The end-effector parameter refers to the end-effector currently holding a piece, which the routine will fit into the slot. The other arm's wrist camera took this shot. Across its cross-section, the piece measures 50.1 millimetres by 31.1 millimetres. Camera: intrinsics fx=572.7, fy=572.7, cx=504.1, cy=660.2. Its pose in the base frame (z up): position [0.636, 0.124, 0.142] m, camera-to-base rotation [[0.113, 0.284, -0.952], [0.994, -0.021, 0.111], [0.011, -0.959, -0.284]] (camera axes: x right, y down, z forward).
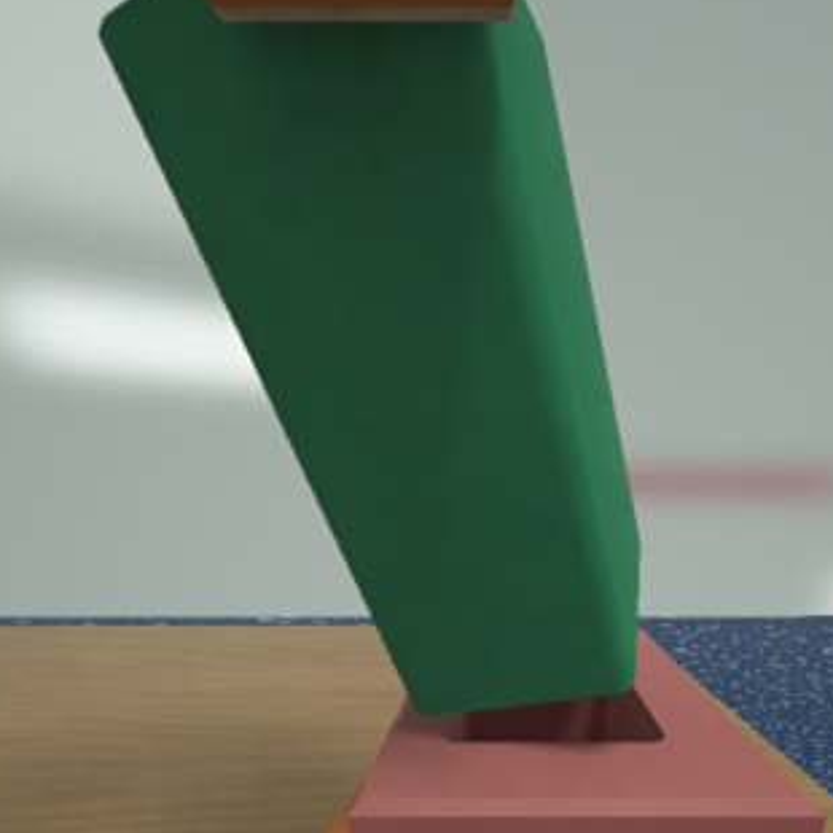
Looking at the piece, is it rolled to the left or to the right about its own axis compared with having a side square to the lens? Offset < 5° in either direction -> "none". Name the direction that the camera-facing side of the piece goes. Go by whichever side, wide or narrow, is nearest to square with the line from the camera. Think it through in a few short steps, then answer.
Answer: Across its leading end, its midline runs from (463, 630) to (635, 600)
Square to the camera, that would run from (459, 642) to (632, 589)
So it's rolled about 16° to the left
Answer: Left

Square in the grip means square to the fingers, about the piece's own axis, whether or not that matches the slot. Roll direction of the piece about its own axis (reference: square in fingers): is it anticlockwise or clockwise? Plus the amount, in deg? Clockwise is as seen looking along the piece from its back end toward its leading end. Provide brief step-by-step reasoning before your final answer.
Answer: Across its leading end, its midline runs from (463, 630) to (635, 600)
Square in the fingers, that would run from (459, 642) to (632, 589)
So it's rolled about 17° clockwise
Answer: Clockwise, 17°

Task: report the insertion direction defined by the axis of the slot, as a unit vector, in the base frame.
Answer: [0.00, 0.01, -1.00]

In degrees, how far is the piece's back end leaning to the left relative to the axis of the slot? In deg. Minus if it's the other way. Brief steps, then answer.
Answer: Leading end at (545, 616)
50 mm back along its center line: (440, 269)
If it were straight, that would be at (552, 269)
The difference has a component of 104.0 px to the left
At about 7.51 px/mm, that's 104.0 / 7.51 = 13.8 mm
Its back end leans asin(13.8 / 50) = 16° that way, so its leading end points to the right
Answer: 16

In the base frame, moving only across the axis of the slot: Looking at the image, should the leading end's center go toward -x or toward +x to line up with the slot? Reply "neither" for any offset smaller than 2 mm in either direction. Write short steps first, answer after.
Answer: Move to the right ≈ -0.2 mm, along [0.18, 0.98, 0.01]
Move away from the viewer ≈ 5.1 mm, along [-0.98, 0.18, 0.00]
x: -0.2 × 0.18 + 5.1 × -0.98 = -5.0 mm
Answer: -x

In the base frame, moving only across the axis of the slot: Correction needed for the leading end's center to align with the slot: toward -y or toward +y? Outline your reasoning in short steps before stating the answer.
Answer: Move to the right ≈ -0.2 mm, along [0.18, 0.98, 0.01]
Move away from the viewer ≈ 5.1 mm, along [-0.98, 0.18, 0.00]
y: -0.2 × 0.98 + 5.1 × 0.18 = 0.7 mm
Answer: +y

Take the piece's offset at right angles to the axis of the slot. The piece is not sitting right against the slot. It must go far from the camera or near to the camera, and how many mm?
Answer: Far from the camera, by 5.1 mm.

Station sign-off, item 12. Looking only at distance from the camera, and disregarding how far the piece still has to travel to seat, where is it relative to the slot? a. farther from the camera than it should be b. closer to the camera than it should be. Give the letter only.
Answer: b

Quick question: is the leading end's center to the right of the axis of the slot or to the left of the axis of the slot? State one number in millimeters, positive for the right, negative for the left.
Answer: 0.2

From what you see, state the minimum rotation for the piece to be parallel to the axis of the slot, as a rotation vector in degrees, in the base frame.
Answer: [-19, -11, 0]

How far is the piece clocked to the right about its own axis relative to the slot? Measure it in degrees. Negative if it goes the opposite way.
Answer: -15

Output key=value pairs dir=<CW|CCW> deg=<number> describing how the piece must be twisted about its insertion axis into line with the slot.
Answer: dir=CCW deg=15

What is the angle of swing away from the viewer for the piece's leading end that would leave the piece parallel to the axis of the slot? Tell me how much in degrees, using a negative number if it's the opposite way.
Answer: -15

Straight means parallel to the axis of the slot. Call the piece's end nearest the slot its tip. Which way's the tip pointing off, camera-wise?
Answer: Away from the camera.

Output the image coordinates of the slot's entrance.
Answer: (542, 683)

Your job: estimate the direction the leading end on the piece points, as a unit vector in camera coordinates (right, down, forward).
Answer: [0.29, 0.83, 0.48]

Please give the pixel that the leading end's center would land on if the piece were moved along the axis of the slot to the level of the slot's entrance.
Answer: (543, 692)
